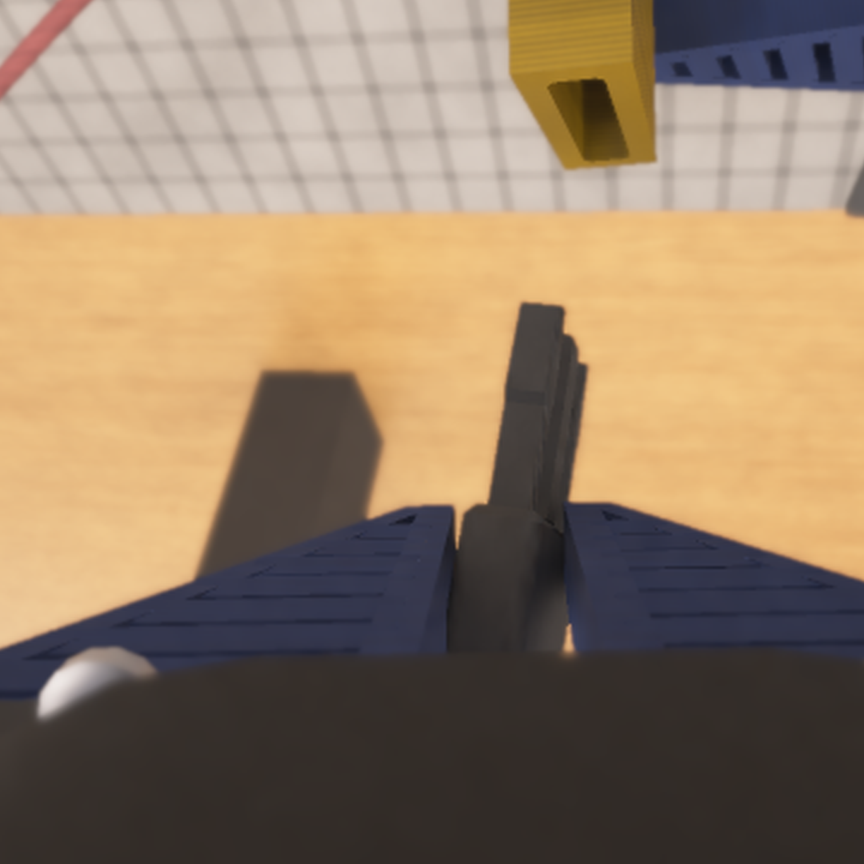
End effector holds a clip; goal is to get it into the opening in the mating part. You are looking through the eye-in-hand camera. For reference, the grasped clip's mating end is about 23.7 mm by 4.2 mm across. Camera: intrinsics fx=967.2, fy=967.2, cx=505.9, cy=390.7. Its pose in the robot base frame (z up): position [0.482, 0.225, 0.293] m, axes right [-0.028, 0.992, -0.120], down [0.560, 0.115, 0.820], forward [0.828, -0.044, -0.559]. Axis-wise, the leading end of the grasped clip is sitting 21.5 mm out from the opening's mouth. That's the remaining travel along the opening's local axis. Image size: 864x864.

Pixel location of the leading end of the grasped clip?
(557, 337)
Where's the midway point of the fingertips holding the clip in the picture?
(509, 540)
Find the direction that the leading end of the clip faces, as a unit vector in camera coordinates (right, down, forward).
[0.16, -0.96, 0.22]
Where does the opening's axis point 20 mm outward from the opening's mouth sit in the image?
(597, 320)
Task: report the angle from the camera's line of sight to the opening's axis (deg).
71
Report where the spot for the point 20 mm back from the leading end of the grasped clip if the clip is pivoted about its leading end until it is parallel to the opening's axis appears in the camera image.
(562, 534)
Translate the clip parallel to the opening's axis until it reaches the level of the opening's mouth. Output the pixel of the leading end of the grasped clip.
(553, 132)
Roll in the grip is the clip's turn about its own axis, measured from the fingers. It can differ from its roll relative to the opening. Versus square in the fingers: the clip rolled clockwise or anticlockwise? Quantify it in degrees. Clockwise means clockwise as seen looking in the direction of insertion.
11° anticlockwise
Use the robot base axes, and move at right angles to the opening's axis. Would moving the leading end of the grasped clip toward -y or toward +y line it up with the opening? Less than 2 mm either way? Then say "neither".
+y
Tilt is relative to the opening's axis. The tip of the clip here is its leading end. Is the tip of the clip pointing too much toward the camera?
No
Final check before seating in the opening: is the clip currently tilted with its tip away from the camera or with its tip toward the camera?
It is tilted with its tip 10° away from the camera.
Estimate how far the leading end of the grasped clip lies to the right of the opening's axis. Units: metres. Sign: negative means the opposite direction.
-0.0041
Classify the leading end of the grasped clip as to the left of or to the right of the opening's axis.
Left
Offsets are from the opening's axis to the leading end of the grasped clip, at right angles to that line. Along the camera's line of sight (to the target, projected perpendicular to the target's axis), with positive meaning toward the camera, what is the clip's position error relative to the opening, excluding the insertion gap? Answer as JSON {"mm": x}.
{"mm": -1.8}
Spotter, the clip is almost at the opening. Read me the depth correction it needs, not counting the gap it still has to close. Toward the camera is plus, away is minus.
+1.8 mm
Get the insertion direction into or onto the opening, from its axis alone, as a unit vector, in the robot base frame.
[-0.51, -0.14, -0.85]
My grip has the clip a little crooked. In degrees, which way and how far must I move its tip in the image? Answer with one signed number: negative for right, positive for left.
9°
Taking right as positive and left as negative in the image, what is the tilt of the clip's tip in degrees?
9°
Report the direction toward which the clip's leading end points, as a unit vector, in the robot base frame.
[-0.36, 0.04, -0.93]
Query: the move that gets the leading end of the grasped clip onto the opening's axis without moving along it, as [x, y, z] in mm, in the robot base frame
[-1.9, 4.0, 0.5]
